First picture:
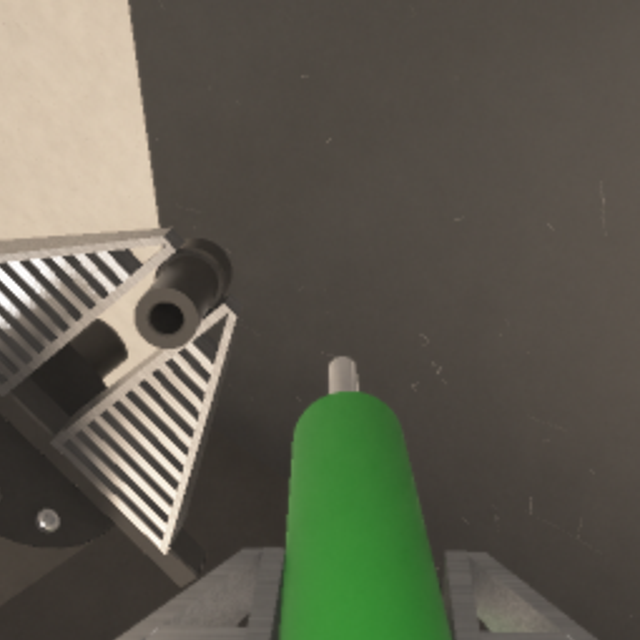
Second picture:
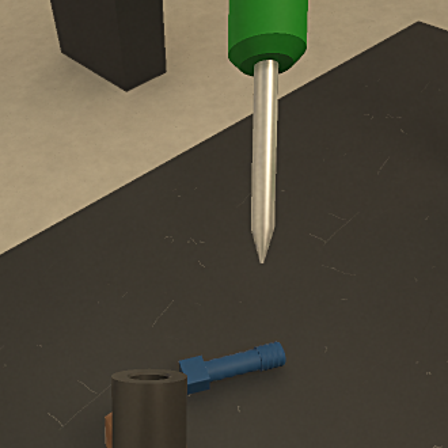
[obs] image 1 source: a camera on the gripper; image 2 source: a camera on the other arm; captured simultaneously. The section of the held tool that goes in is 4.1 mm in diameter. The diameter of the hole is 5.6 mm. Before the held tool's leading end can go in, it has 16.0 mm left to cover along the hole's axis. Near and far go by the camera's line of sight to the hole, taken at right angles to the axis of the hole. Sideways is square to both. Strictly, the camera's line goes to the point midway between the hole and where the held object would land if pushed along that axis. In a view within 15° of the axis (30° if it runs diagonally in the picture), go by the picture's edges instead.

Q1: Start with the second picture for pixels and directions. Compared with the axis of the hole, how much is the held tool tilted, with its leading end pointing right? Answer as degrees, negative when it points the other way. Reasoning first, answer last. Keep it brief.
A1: Leading end at (261, 263)
30 mm back along its center line: (265, 83)
If it were straight, that would be at (268, 79)
The difference has a component of 1.9 px left
At about 6.09 px/mm, that's 1.9 / 6.09 = 0.3 mm
Its rear end leans asin(0.3 / 30) = 1° that way, so its leading end points right
So: 1

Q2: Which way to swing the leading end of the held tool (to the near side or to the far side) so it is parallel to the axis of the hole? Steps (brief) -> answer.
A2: Leading end at (261, 263)
30 mm back along its center line: (265, 83)
If it were straight, that would be at (268, 79)
The difference has a component of 3.5 px to the far side
At about 2.3 px/mm, that's 3.5 / 2.3 = 1.5 mm
Its rear end leans asin(1.5 / 30) = 3° that way, so its leading end points to the near side
So: far side

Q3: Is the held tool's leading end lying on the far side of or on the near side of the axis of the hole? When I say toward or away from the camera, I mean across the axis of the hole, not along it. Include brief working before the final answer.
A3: The second picture: leading end at (261, 263), hole at (149, 375)
The first picture: leading end at (341, 357), hole at (166, 318)
Let g be the gap along the axis, d the offset away from the second picture's camera, and s the offset to the right in the second picture
s ≈ 17.1 mm
In the second picture it looks 19.8 mm out along the axis: 0.98 g + 0.19 d - 0.02 s = 19.8
In the first picture it looks -9.3 mm out along the axis: 0.34 g - 0.87 d + 0.35 s = -9.3
Solving: g = 15.9 mm, d = 23.8 mm
So: far side

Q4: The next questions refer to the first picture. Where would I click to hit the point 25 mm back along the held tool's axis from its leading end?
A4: (346, 414)

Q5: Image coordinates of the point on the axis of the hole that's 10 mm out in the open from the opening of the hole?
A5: (154, 336)

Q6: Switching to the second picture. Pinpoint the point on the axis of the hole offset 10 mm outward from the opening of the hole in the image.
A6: (149, 304)

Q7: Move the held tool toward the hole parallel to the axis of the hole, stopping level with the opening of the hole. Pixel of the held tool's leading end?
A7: (258, 352)

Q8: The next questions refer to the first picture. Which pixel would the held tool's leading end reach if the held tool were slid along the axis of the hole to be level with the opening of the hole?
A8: (342, 327)

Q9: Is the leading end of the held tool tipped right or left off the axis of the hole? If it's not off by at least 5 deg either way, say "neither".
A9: neither

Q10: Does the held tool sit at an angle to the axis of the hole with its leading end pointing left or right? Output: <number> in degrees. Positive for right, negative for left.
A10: -1
